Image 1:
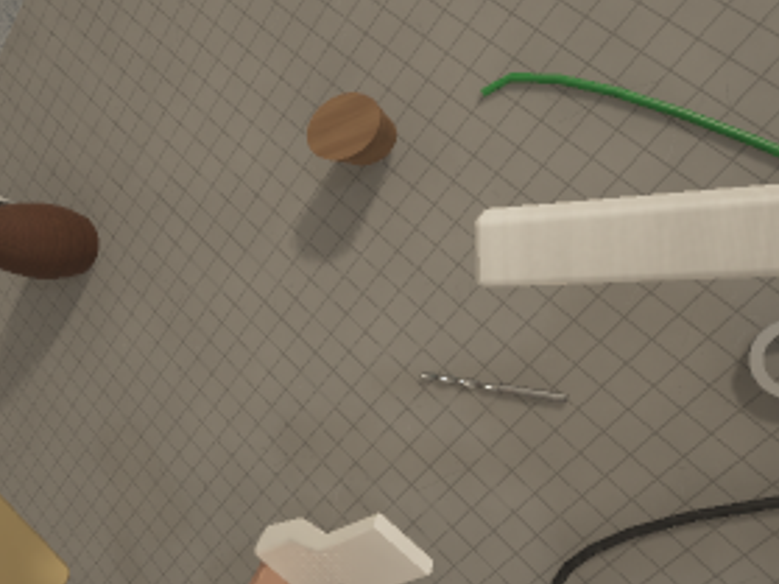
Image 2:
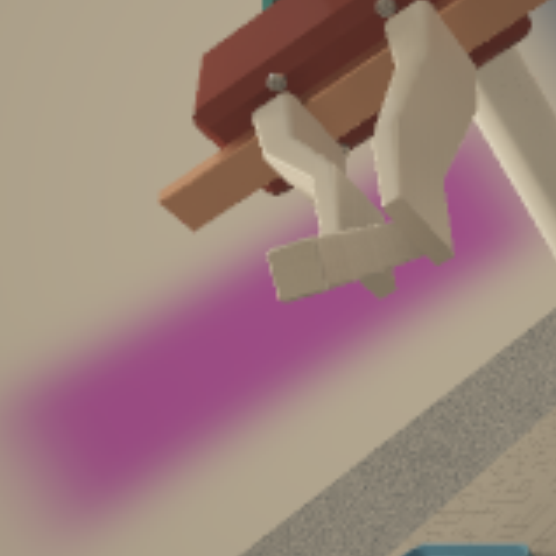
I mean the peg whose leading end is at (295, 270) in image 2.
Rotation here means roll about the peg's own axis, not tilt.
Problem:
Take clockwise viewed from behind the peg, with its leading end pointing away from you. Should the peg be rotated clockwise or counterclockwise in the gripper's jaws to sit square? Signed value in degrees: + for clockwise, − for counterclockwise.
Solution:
13.4
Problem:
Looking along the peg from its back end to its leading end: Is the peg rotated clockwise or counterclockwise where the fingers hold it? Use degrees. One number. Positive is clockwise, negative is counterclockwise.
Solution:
-13.4
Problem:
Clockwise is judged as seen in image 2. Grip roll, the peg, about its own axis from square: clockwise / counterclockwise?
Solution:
clockwise
